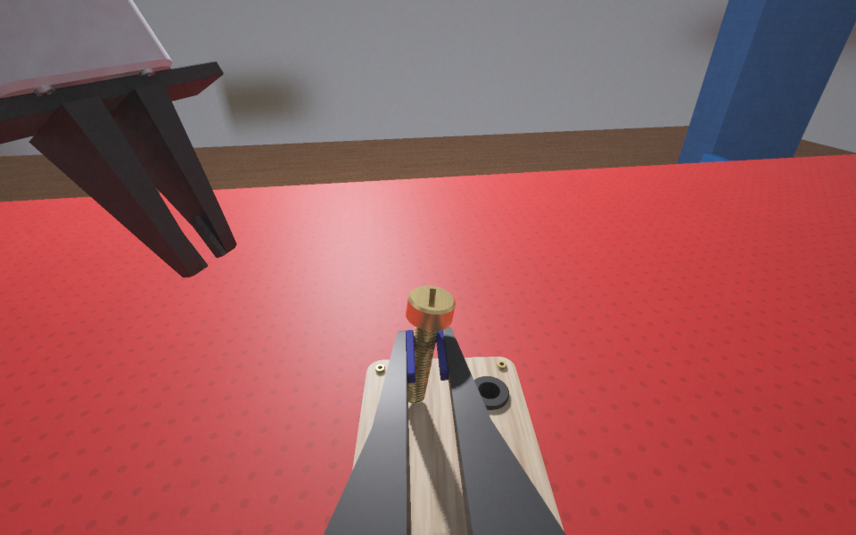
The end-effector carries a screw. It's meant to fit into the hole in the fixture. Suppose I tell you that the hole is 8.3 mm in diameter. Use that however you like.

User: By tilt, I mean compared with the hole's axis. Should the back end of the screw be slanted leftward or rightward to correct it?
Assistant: It should be slanted leftward.
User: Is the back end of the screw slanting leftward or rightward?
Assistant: It slants rightward.
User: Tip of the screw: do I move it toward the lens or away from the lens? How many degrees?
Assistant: Away from the lens, 2°
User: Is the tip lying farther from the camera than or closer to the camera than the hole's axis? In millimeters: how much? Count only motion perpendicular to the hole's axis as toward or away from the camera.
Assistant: 5.1 mm closer
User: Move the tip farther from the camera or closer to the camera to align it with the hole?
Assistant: farther
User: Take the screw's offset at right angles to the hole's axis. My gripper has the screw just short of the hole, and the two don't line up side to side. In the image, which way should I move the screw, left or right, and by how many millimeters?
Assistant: Right, 27.7 mm
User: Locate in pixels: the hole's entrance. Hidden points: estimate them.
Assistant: (489, 390)
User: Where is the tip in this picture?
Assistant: (414, 396)
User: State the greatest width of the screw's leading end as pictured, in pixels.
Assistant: 21
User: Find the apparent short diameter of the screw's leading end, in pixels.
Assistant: 16
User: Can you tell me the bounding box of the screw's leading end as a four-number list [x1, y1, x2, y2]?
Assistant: [403, 388, 424, 404]
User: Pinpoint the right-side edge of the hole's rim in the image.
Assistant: (500, 390)
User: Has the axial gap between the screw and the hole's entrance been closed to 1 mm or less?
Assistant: yes
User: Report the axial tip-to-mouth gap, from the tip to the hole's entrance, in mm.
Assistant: 0.7
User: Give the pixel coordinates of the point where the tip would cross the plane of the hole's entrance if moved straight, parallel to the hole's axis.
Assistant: (414, 397)
